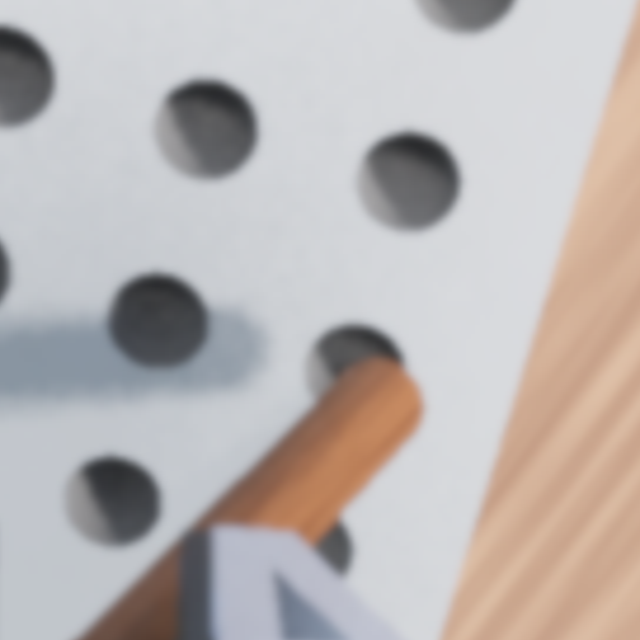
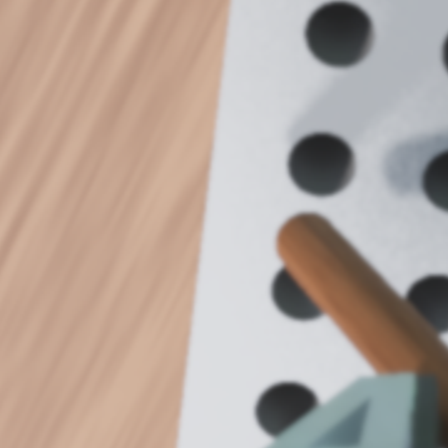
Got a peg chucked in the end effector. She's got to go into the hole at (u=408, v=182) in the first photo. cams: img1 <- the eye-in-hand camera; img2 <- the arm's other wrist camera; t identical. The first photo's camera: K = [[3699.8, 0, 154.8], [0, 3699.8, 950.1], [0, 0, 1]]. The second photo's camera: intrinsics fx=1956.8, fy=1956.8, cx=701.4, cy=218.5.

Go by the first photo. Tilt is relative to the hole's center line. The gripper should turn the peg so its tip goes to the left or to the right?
So the tip goes to the left.
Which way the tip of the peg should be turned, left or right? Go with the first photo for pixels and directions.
It should be turned to the left.
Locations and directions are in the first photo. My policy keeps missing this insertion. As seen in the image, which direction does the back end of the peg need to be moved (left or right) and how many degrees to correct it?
Right, 16.2 degrees
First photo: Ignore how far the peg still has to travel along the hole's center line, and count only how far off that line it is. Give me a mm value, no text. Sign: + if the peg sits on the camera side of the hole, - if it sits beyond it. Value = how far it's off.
-8
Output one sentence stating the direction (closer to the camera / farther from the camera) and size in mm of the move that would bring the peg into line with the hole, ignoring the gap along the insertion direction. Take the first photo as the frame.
Move it 8 mm closer to the camera.
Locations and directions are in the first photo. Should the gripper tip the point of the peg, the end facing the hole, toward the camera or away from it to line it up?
Toward the camera
